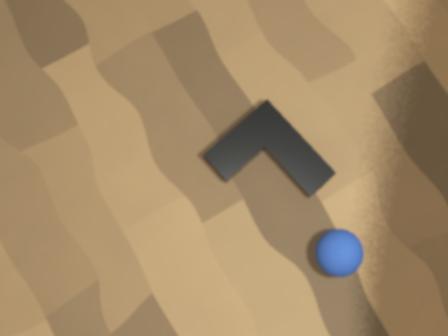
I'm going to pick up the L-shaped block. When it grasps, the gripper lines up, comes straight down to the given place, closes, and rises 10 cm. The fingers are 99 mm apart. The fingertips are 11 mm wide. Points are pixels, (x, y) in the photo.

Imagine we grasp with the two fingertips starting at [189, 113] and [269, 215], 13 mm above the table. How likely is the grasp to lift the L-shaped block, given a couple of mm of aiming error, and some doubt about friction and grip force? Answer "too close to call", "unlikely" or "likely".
too close to call
